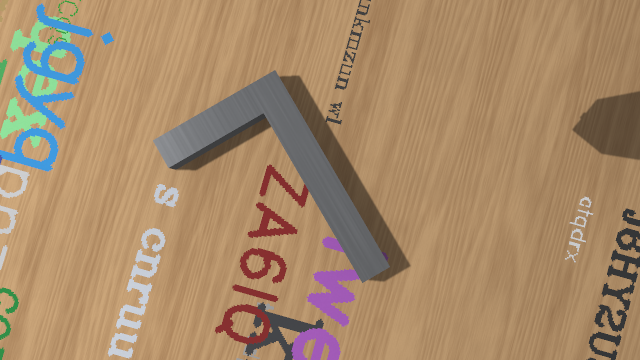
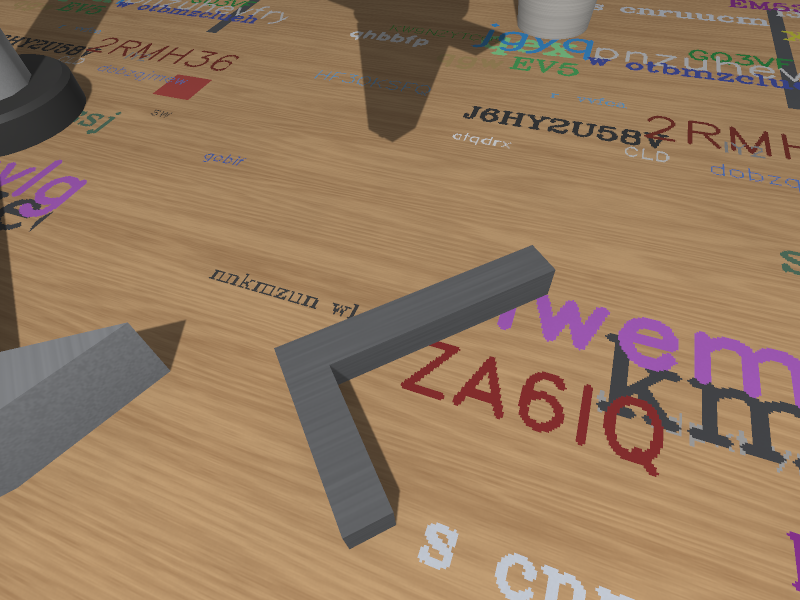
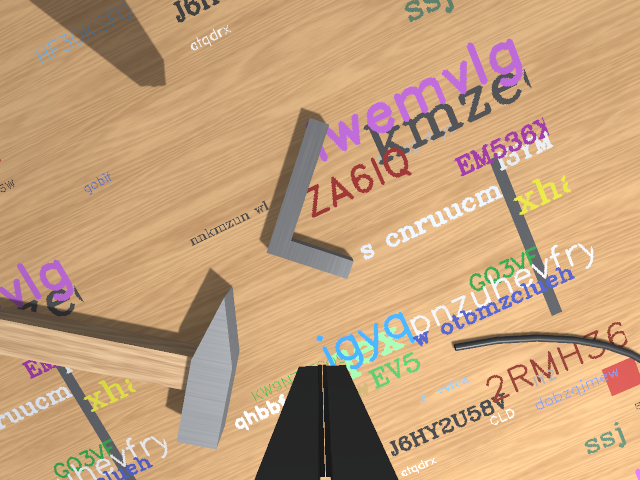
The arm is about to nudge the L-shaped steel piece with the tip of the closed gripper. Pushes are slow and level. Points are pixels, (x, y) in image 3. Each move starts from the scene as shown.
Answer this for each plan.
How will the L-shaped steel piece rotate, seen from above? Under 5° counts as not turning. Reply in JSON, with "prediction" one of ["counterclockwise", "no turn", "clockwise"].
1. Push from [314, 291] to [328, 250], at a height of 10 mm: {"prediction": "counterclockwise"}
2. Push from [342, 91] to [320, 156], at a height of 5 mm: {"prediction": "no turn"}
